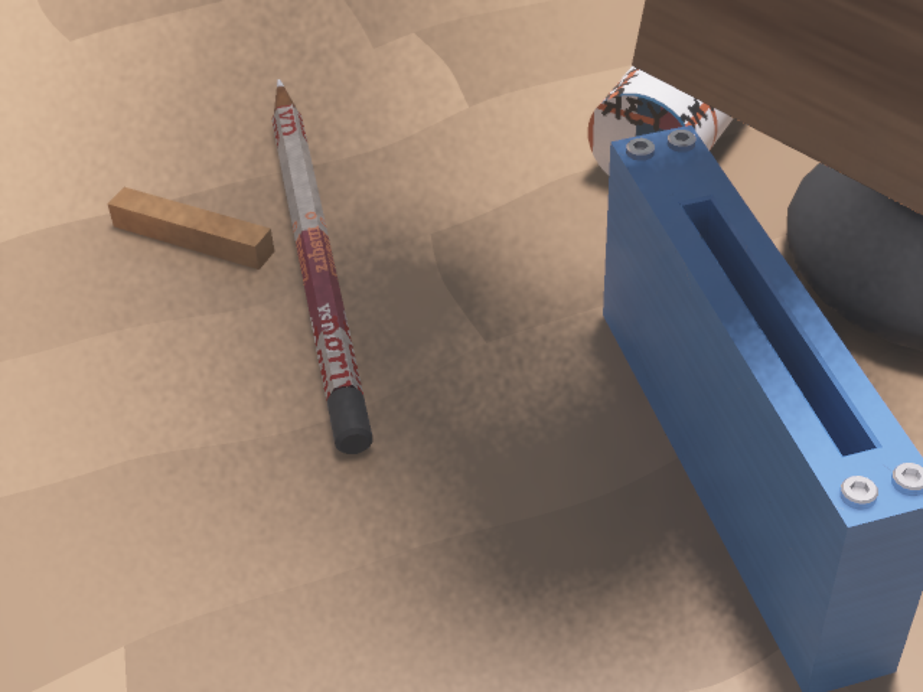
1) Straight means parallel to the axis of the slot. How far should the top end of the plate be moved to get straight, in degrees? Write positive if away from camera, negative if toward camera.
-11°

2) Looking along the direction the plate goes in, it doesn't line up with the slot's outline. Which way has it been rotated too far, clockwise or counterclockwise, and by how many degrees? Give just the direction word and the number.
counterclockwise 27

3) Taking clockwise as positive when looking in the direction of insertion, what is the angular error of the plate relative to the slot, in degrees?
-27°

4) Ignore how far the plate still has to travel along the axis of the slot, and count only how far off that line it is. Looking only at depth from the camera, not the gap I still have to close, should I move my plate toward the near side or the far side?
Toward the near side.

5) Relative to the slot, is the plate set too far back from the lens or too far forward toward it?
Too far back from the lens, 25 mm.

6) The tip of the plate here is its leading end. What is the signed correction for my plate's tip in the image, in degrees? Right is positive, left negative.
7°

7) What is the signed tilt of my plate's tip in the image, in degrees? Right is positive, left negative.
-7°

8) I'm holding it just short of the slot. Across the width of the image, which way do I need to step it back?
To the right.
